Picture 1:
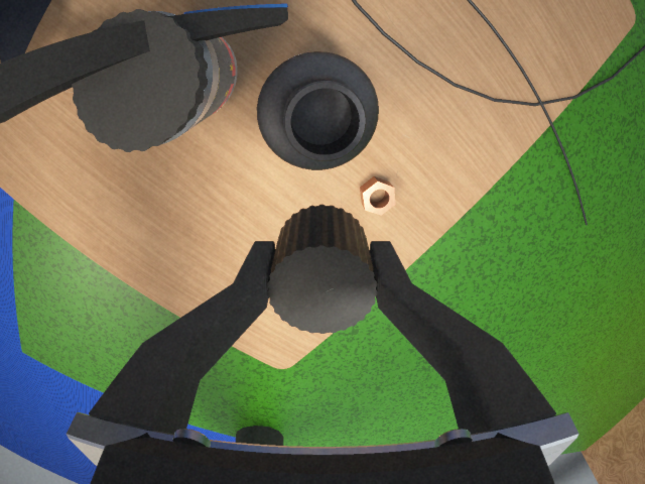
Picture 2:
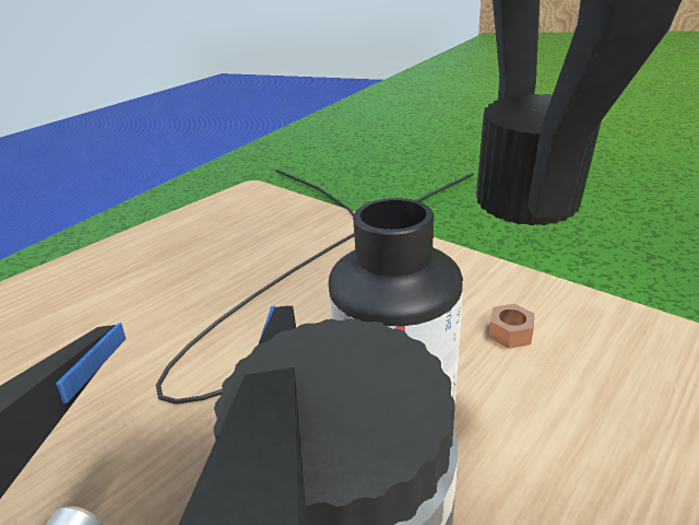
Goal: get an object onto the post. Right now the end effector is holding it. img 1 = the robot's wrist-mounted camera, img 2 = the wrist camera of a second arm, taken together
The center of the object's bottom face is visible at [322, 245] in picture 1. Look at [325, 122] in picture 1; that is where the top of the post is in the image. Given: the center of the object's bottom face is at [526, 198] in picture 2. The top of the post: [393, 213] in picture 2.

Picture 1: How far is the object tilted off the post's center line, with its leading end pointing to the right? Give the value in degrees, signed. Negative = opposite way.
5
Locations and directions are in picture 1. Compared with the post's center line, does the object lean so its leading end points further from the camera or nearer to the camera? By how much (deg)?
2 degrees further
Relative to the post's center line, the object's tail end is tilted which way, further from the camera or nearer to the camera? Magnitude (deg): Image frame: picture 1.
2 degrees nearer
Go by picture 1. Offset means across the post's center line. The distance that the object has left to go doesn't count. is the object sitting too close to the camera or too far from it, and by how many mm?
too far from the camera, 39.4 mm
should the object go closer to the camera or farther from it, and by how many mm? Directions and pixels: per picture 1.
closer to the camera, 39.4 mm
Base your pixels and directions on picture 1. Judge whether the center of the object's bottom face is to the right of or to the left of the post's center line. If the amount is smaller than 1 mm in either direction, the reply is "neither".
Left
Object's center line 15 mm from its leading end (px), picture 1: [322, 269]
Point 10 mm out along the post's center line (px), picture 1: [329, 127]
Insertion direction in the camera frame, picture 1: [-0.10, -0.49, 0.87]
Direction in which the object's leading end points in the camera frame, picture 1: [0.00, -0.48, 0.88]
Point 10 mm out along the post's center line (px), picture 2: [392, 184]
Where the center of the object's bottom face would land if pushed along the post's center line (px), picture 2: [525, 207]
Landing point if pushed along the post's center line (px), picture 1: [321, 241]
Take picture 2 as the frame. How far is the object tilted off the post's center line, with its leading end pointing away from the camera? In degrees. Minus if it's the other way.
6
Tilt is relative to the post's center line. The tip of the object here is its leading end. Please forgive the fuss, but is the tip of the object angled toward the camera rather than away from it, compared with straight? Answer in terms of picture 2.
No
